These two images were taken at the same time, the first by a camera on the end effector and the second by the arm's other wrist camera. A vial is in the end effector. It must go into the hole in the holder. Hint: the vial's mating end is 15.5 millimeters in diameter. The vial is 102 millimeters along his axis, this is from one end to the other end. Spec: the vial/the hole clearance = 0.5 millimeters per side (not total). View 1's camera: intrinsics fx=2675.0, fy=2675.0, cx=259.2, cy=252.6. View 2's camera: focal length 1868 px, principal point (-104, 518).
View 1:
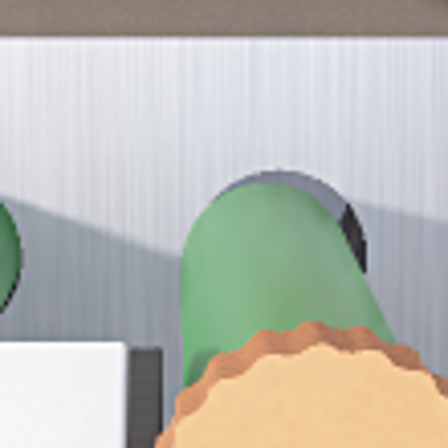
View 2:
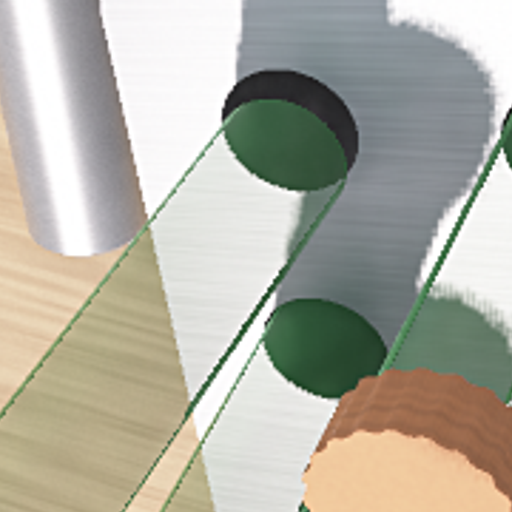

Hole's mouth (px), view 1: (279, 256)
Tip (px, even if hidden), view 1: (265, 264)
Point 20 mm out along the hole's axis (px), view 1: (281, 297)
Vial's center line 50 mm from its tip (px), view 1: (287, 356)
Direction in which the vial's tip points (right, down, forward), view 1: [-0.03, -0.13, 0.99]
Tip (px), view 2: (285, 154)
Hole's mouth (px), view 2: (288, 131)
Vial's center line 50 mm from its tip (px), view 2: (84, 431)
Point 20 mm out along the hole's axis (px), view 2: (223, 236)
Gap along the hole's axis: 3 mm
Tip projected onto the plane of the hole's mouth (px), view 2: (293, 141)
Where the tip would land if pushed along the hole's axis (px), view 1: (265, 260)

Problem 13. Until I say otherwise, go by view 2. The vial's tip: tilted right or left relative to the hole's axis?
Right

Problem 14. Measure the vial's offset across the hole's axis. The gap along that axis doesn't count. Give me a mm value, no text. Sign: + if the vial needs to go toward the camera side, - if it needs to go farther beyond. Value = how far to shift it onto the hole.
1

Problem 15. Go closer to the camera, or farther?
Closer.

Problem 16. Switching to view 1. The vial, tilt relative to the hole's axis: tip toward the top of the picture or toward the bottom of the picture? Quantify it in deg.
Down, 2°

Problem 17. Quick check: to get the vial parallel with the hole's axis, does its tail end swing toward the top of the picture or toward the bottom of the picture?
Down
